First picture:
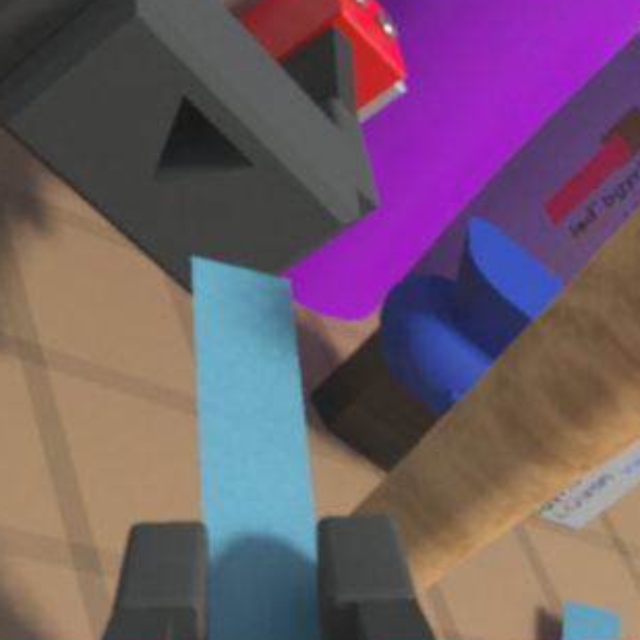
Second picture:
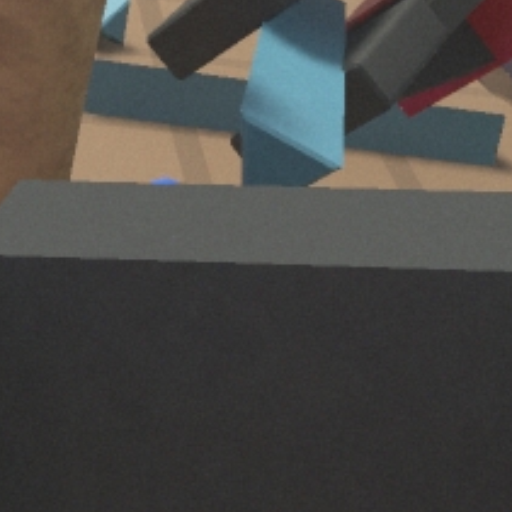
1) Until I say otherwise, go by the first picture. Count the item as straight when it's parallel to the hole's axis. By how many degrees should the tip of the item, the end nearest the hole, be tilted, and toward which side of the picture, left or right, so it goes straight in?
2° to the right
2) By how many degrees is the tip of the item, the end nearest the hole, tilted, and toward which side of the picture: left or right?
2° to the left
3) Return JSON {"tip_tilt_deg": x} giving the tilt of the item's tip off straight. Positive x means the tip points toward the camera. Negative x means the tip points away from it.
{"tip_tilt_deg": 4}
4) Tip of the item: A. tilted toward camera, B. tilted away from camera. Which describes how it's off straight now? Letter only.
A
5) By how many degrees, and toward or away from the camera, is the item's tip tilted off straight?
4 degrees, toward the camera.
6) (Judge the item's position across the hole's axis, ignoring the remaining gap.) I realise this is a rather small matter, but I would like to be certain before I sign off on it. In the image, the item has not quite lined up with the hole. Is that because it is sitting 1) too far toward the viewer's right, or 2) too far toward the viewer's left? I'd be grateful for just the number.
1
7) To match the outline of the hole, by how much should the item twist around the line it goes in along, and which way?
Clockwise, 30°.
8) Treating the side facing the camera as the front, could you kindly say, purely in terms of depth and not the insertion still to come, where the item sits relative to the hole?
Behind it
